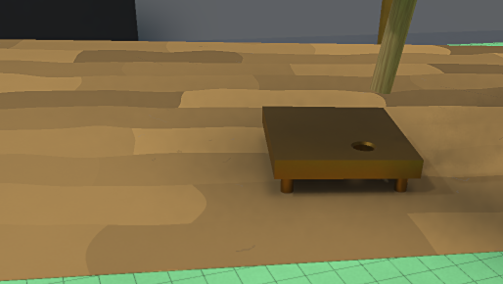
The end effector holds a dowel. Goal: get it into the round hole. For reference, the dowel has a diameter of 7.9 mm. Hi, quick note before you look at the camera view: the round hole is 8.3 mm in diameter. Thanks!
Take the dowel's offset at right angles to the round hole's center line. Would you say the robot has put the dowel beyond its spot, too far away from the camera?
No
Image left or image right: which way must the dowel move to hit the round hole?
Image left
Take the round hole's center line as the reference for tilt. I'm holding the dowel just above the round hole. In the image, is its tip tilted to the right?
No
